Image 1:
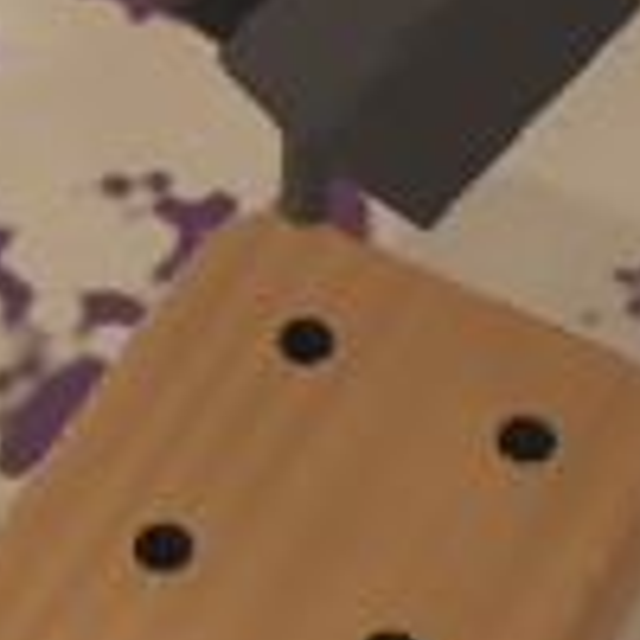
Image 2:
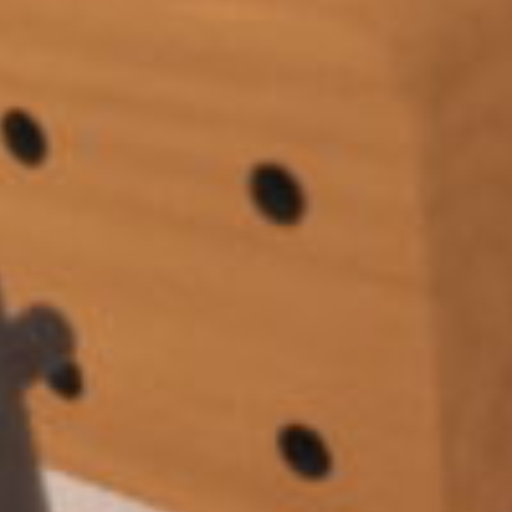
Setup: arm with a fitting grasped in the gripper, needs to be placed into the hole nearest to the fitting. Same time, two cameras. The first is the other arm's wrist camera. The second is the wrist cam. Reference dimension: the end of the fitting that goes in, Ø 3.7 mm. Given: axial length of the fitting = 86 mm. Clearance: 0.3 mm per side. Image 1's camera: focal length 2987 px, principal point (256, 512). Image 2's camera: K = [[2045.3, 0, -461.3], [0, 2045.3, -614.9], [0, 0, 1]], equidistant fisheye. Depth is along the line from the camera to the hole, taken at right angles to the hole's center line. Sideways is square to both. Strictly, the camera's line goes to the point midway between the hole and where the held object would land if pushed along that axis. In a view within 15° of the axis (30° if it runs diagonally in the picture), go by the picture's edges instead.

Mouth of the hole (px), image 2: (276, 194)
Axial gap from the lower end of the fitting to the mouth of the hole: 16.6 mm
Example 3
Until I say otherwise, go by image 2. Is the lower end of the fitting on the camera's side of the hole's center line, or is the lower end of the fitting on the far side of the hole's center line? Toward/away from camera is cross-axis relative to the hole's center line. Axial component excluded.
Far side
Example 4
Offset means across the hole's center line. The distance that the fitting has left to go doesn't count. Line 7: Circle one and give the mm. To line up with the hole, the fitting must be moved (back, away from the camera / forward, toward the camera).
Forward, toward the camera, 1.3 mm
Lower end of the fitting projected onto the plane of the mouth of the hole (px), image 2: (257, 194)
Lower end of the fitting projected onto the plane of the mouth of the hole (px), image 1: (300, 356)
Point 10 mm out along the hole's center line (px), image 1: (309, 253)
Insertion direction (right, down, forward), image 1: [-0.01, 0.55, 0.83]
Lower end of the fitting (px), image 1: (305, 207)
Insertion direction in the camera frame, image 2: [0.83, -0.18, 0.53]
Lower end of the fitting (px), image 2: (51, 331)
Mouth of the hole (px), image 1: (306, 341)
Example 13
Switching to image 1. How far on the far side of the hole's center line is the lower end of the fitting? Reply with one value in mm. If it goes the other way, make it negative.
-1.4
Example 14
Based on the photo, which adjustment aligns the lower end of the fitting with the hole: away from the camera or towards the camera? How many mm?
Away, 1.4 mm
